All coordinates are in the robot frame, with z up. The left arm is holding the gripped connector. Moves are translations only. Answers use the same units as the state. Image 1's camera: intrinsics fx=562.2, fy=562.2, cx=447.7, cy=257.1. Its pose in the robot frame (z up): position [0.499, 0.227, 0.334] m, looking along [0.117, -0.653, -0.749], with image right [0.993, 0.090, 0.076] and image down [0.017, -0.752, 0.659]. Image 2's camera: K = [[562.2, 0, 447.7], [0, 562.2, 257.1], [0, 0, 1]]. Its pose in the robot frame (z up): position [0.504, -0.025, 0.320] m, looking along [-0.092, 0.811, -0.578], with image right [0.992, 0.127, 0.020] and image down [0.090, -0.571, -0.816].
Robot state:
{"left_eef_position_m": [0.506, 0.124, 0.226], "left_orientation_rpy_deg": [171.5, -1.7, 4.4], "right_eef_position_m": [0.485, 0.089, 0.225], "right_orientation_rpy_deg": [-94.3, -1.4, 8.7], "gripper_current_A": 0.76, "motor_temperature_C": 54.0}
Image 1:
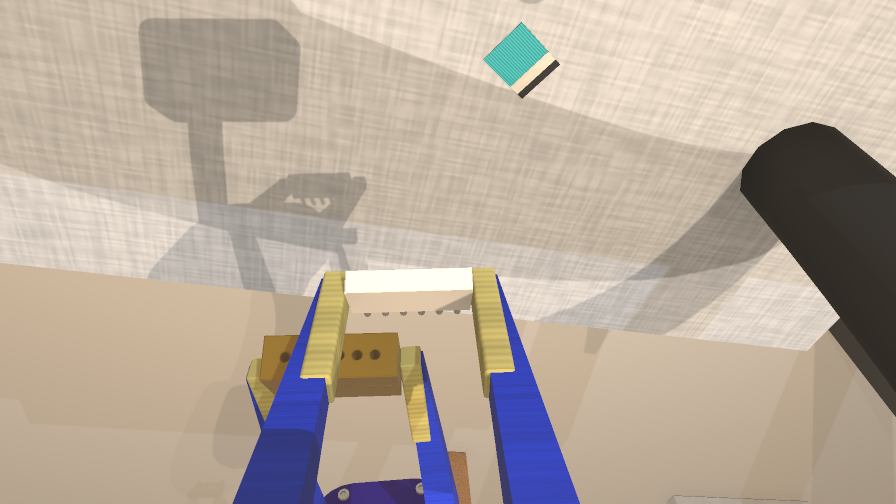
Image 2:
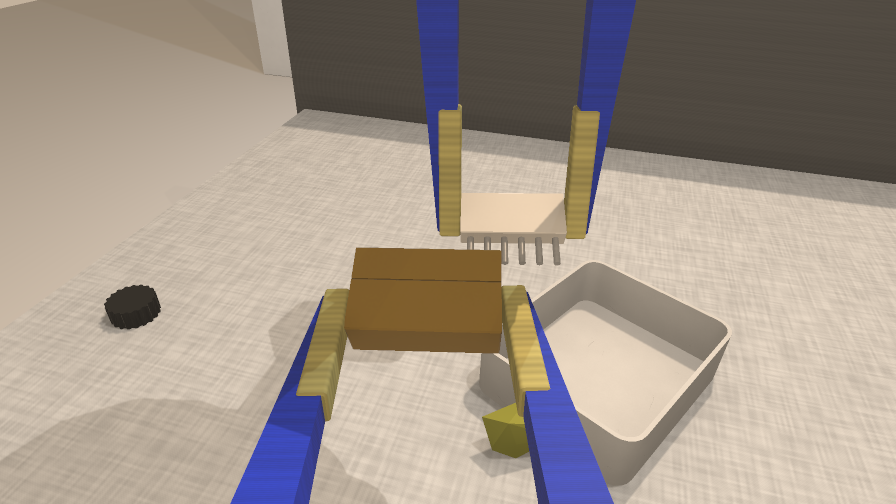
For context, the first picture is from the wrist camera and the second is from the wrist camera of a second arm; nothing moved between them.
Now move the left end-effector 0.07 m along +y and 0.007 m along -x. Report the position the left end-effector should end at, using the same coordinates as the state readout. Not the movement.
[0.499, 0.194, 0.226]

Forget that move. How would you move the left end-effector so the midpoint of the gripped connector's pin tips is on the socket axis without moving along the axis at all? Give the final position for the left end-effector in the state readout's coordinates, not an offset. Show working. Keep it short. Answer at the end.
Now at [0.506, 0.124, 0.226]
Move by [-0.024, -0.006, 0.009]
x: 0.506 - 0.024 = 0.482
y: 0.124 - 0.006 = 0.118
z: 0.226 + 0.009 = 0.235
Answer: [0.482, 0.118, 0.235]
